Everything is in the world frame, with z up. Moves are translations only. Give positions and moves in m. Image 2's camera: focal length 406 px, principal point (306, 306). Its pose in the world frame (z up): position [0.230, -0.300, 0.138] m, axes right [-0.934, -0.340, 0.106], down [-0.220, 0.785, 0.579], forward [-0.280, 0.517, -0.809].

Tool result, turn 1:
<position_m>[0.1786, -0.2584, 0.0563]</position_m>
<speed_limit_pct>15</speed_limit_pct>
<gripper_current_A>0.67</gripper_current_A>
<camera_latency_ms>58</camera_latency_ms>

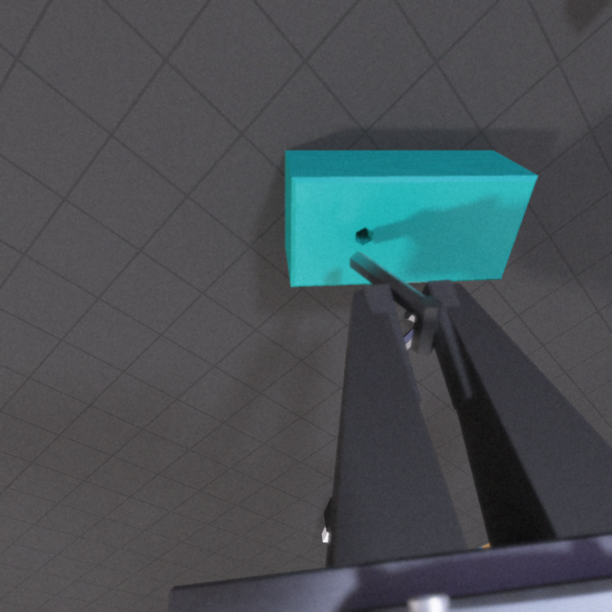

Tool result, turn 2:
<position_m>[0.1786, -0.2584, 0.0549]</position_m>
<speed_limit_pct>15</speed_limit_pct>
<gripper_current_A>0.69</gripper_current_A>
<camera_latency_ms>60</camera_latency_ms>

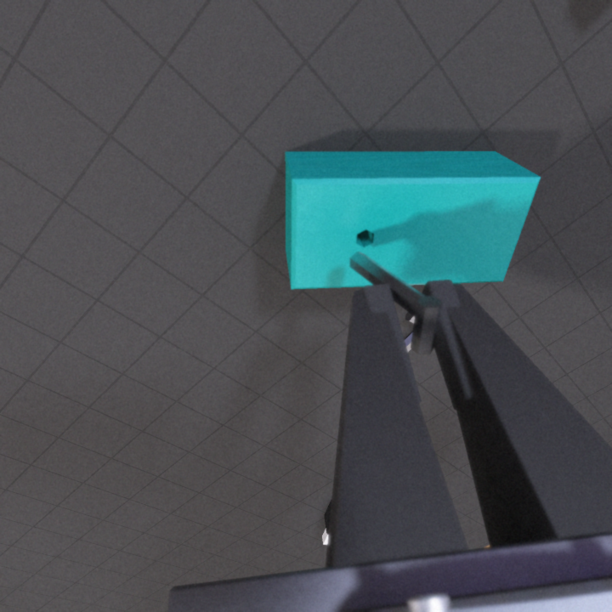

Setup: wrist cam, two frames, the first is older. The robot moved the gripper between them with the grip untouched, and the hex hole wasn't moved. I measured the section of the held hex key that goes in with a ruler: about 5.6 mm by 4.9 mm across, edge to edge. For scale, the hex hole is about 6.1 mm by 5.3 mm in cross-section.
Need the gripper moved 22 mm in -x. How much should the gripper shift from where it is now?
[-0.0220, 0.0000, 0.0000]

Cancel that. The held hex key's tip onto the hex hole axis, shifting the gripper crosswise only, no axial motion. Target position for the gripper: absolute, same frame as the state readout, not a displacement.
[0.1752, -0.2619, 0.0549]

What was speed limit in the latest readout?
15%

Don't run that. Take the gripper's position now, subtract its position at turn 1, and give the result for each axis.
[0.0000, 0.0000, -0.0014]
